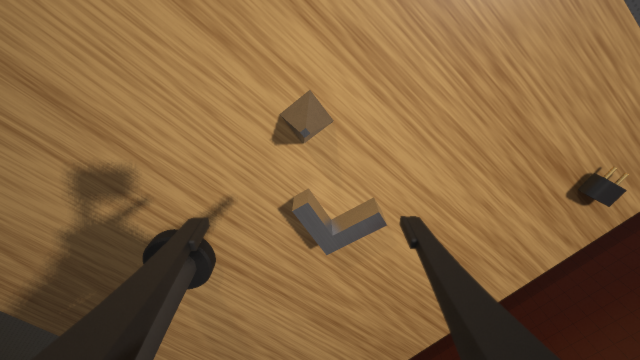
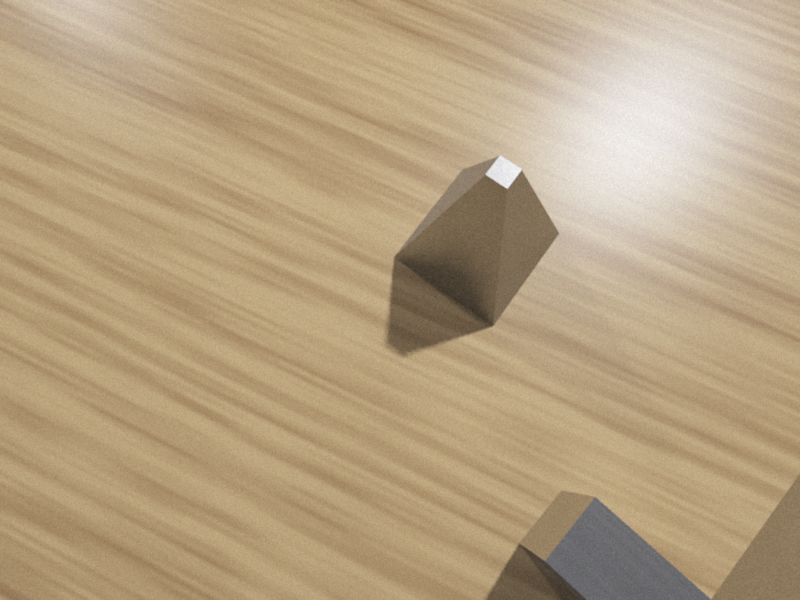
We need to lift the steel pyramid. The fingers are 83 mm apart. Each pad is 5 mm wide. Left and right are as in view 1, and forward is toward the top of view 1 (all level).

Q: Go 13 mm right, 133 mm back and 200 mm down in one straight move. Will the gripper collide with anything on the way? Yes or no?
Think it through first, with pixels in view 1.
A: Path of the gripper's tip: (304, 220) to (323, 219)
Height above the table: 215 mm to 15 mm
After 218 mm, a finger hits the L-shaped solid steel part at (361, 221).
Answer: Yes
